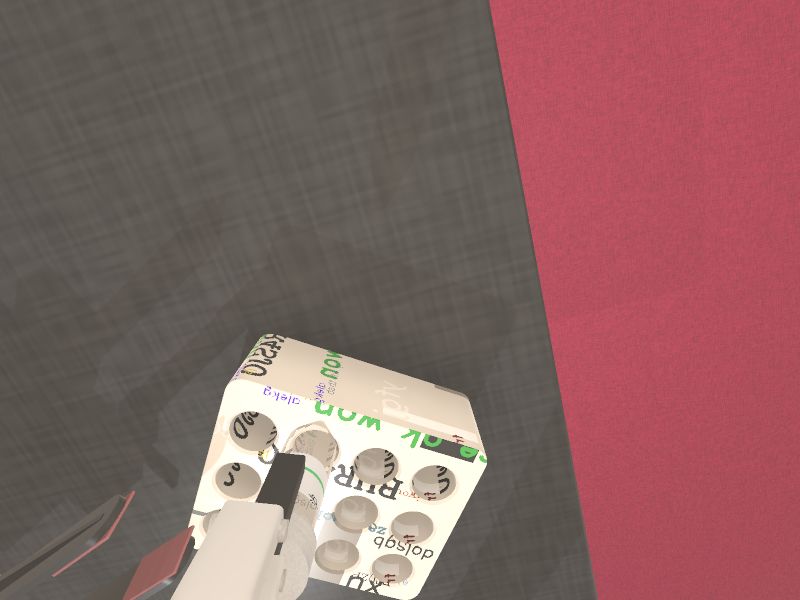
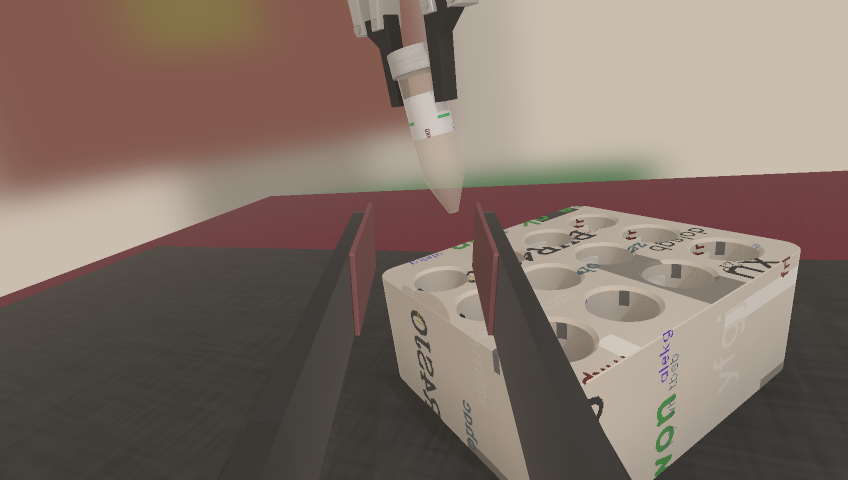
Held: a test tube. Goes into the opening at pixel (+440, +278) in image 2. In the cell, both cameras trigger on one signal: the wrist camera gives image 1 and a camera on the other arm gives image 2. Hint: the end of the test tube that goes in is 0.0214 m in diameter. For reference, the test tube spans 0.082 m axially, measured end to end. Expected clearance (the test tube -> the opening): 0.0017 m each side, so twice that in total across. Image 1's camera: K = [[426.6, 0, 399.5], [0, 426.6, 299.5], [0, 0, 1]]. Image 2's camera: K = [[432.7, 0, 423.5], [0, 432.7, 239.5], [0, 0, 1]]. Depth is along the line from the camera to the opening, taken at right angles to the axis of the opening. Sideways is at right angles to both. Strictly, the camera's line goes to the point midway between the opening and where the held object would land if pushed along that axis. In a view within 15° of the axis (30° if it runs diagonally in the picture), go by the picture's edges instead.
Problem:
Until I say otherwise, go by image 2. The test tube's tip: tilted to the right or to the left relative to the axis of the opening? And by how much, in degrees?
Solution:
7.2 deg right
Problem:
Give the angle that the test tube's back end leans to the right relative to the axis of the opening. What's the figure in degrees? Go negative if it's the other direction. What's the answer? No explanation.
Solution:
-7.2
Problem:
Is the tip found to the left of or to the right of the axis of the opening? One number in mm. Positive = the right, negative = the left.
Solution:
10.4
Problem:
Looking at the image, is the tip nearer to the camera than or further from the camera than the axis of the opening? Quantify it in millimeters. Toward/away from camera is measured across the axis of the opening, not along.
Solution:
41.8 mm further
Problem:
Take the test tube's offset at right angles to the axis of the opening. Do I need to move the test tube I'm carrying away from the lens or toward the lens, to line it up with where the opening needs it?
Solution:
I need to move it toward the lens.
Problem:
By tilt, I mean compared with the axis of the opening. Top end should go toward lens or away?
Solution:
toward
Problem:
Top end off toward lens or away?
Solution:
away
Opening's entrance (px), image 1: x=252, y=433
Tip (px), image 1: x=320, y=425
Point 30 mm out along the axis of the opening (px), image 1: x=231, y=474
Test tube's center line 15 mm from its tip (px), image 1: x=313, y=442
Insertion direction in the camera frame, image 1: [-0.02, -0.33, 0.94]
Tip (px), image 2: x=453, y=211
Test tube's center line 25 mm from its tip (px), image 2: x=441, y=165
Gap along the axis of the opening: 18.7 mm
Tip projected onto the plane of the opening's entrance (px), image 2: x=457, y=244
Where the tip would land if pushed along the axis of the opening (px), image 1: x=326, y=403
